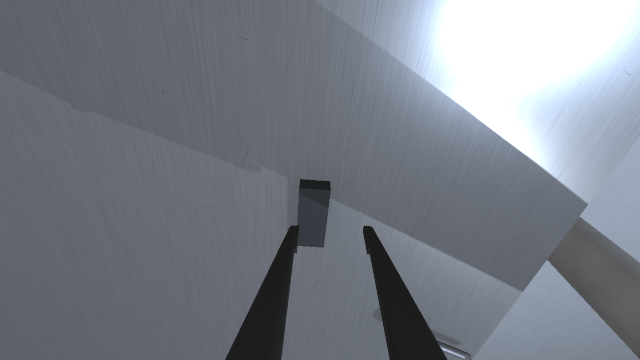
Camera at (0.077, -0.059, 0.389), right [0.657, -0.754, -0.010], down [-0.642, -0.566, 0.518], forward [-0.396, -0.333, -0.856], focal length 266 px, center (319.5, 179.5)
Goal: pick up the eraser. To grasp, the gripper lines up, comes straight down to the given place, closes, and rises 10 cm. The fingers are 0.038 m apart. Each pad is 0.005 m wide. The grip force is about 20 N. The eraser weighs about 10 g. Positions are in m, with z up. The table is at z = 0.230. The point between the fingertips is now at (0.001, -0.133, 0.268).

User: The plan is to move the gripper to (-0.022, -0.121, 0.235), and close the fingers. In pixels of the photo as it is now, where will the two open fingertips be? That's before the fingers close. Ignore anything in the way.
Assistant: (269, 205) and (322, 206)

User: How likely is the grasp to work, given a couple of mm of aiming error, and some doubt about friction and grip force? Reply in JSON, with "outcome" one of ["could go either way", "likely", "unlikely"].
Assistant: {"outcome": "unlikely"}
